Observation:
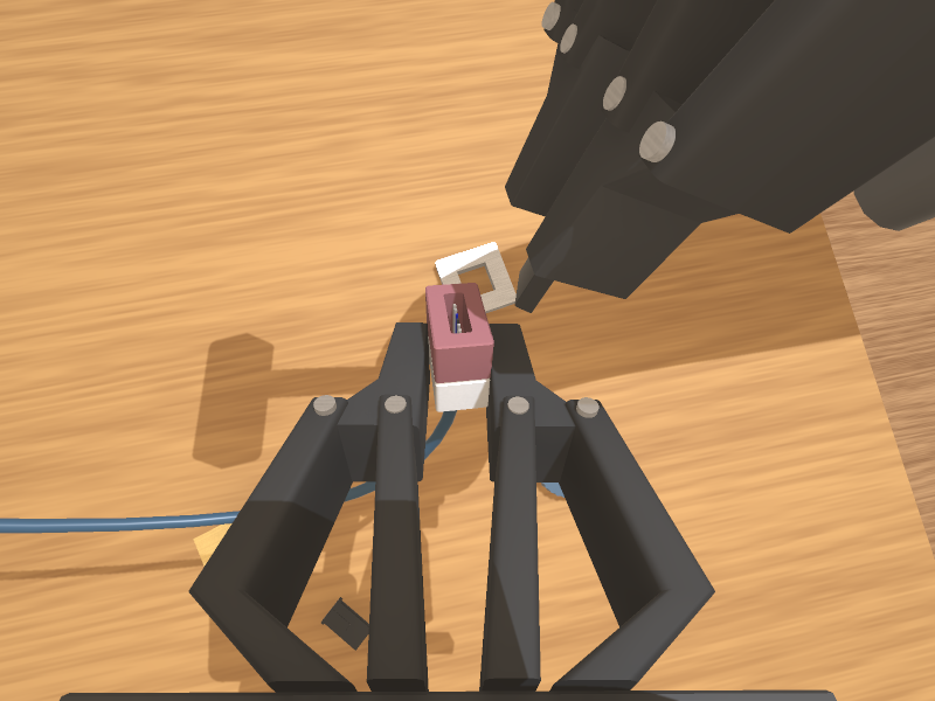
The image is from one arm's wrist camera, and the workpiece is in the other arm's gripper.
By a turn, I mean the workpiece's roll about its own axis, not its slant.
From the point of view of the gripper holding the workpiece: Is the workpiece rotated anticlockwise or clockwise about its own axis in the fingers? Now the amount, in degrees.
clockwise, 18 degrees
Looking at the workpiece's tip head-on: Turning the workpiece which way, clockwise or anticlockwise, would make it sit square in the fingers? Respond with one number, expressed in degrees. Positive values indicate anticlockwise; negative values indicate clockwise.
-18
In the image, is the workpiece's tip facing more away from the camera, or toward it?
away
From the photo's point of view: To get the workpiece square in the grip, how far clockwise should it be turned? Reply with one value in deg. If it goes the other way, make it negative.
-18
